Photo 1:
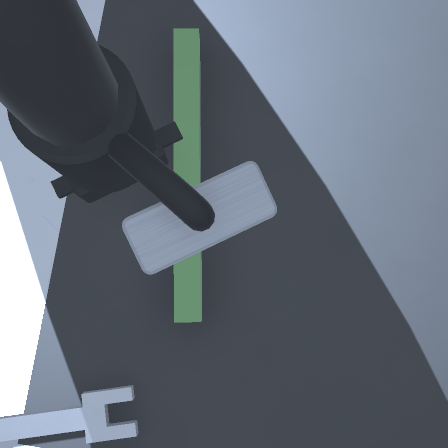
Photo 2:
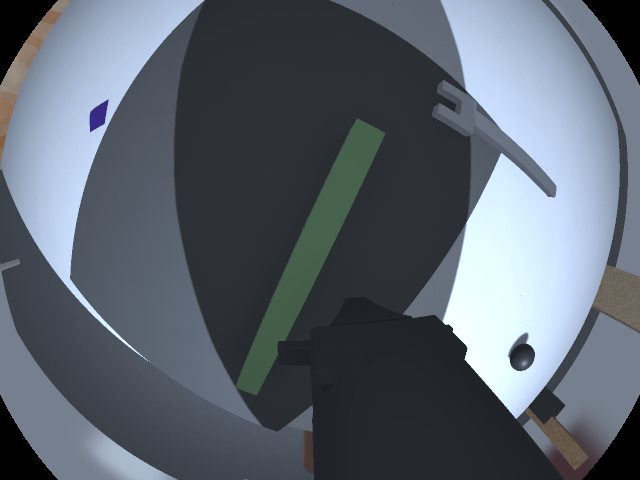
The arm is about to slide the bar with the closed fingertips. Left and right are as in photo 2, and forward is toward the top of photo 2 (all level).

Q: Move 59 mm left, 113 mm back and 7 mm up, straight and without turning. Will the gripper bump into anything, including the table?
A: No

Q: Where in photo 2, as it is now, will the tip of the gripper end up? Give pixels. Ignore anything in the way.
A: (280, 414)

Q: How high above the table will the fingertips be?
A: 27 mm

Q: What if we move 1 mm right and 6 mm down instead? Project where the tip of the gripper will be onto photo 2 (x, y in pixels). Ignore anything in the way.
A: (354, 302)
